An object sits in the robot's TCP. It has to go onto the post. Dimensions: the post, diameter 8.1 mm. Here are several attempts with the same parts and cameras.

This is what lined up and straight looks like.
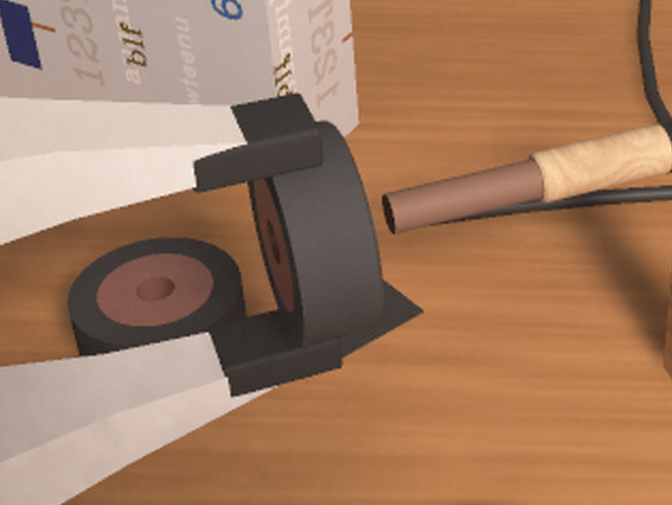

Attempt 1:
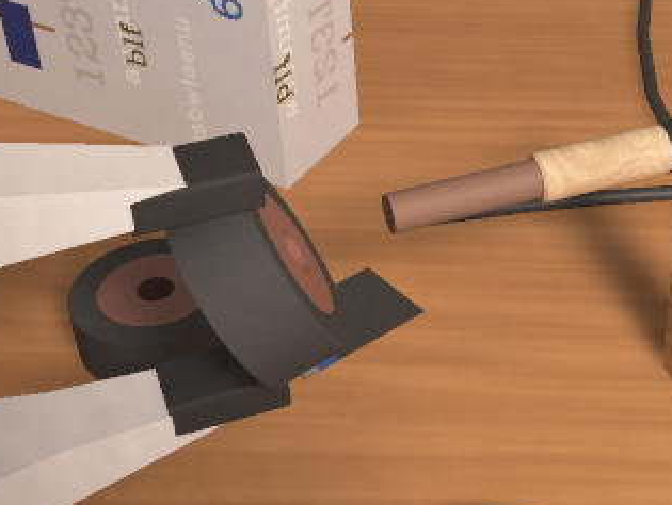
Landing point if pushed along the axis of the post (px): [394, 227]
